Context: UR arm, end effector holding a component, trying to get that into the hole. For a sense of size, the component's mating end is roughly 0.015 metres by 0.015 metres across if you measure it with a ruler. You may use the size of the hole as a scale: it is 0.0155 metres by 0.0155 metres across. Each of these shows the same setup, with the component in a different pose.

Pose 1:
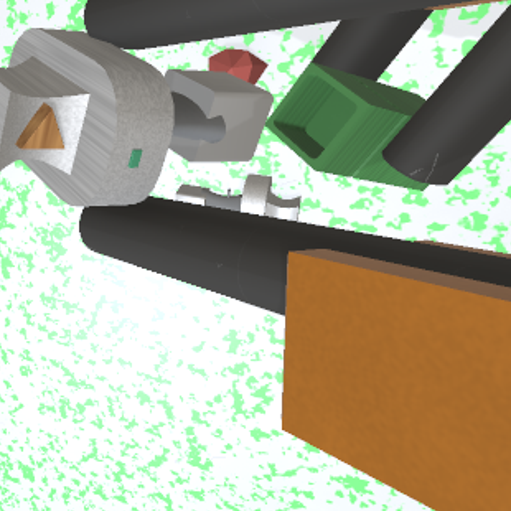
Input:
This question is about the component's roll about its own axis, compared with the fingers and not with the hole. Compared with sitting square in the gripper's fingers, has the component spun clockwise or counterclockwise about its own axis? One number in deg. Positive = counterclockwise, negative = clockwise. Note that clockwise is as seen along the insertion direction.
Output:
-22
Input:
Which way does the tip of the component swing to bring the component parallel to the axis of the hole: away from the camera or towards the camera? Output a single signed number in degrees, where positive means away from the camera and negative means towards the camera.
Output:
3
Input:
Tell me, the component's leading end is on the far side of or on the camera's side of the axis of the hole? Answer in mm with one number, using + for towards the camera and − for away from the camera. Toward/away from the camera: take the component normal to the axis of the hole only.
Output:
5
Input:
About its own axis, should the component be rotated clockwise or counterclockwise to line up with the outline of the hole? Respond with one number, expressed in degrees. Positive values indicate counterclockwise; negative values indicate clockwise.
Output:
-13
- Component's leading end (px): (238, 115)

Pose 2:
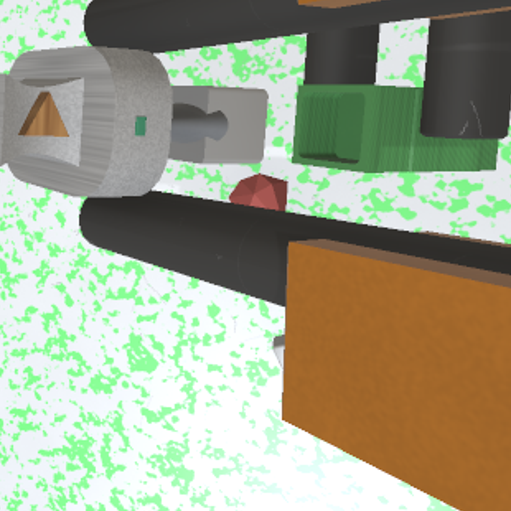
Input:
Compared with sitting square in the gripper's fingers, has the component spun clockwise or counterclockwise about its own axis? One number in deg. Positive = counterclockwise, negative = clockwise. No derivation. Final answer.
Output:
-3
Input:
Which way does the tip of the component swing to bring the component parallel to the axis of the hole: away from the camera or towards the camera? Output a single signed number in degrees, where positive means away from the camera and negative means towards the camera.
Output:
0
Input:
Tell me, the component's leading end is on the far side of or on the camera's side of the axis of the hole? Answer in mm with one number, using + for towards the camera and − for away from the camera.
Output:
0
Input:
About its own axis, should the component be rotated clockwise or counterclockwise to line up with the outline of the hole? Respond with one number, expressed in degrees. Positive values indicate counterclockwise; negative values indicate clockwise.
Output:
0
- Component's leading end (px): (238, 124)

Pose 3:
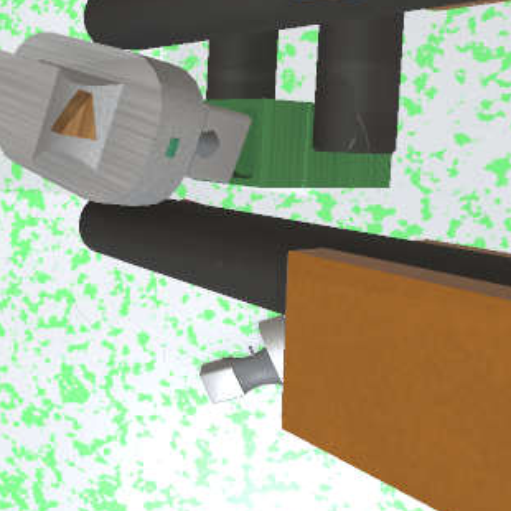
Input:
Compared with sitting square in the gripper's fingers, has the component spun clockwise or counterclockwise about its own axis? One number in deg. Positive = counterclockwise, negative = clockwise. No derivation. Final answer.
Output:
-15
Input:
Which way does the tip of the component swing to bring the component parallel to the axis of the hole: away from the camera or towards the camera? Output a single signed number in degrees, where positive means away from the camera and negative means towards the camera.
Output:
-10
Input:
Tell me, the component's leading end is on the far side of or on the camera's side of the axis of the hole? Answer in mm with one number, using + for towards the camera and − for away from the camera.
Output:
0
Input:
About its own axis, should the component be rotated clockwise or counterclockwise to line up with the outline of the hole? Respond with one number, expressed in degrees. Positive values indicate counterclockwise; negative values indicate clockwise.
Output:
14
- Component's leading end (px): (212, 140)

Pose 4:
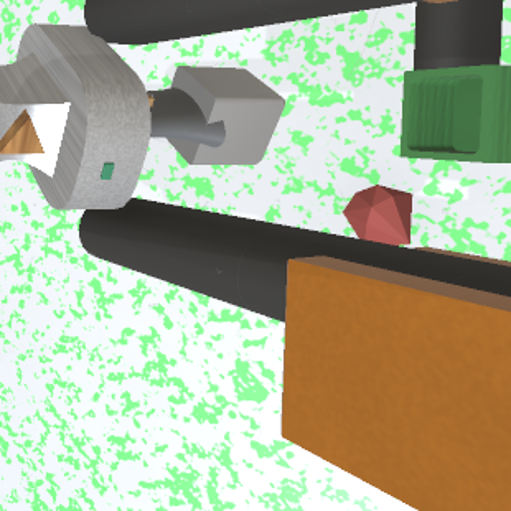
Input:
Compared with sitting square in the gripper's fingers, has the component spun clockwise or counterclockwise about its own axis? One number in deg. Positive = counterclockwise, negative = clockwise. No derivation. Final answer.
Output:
-29
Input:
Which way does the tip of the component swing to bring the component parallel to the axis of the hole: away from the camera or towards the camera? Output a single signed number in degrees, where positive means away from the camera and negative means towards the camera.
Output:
0
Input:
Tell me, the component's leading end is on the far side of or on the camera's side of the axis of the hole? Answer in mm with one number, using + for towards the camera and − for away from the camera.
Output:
-8
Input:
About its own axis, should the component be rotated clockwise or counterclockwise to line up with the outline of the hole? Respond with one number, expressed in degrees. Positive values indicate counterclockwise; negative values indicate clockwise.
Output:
29
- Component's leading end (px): (252, 115)
